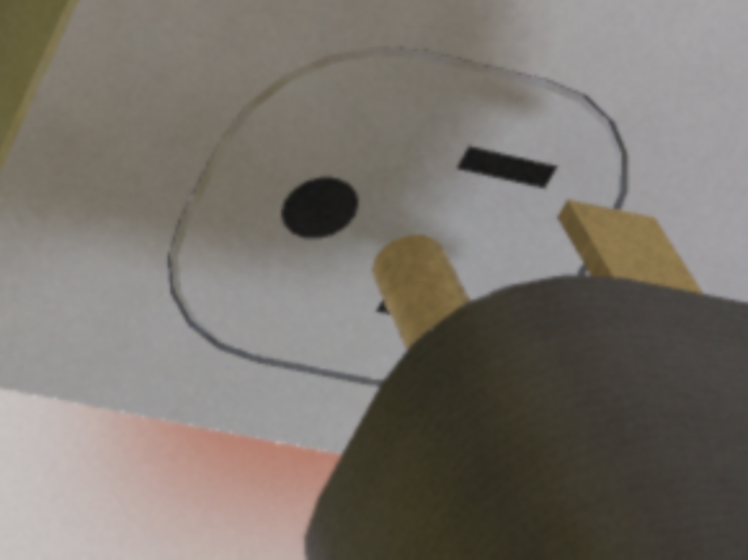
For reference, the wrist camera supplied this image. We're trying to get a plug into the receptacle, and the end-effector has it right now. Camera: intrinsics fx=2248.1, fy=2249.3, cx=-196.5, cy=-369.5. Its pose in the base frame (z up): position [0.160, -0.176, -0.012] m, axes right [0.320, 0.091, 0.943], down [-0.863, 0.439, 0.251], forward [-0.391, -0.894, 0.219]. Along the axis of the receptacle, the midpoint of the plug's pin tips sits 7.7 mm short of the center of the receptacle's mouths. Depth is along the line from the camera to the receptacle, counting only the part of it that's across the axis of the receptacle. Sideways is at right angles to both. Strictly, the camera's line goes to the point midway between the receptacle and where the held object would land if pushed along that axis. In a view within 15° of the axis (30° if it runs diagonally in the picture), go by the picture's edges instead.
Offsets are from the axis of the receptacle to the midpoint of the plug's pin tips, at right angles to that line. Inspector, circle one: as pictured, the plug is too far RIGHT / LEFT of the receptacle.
Right

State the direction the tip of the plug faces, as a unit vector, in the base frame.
[0.00, -1.00, 0.00]

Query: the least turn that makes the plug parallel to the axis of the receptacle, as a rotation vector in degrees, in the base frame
[0, 0, 0]

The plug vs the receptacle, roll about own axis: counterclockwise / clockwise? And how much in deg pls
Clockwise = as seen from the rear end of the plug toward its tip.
Counterclockwise, 1°

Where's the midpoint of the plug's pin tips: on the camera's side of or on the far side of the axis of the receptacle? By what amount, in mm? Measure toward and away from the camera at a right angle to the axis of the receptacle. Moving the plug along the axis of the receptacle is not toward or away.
Camera's side, 0.7 mm

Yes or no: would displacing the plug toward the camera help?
No

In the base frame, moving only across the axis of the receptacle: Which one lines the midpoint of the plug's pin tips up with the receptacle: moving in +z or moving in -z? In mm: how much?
-z, 2.1 mm

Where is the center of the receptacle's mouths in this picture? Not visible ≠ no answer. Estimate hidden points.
(398, 225)

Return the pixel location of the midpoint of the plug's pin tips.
(488, 275)

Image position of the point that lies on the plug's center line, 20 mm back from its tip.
(620, 525)

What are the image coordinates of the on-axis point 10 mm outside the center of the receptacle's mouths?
(450, 332)

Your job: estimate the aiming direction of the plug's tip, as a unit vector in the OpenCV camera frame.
[-0.09, -0.44, 0.89]

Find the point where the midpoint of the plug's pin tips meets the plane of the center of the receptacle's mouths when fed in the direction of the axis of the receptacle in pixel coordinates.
(446, 194)
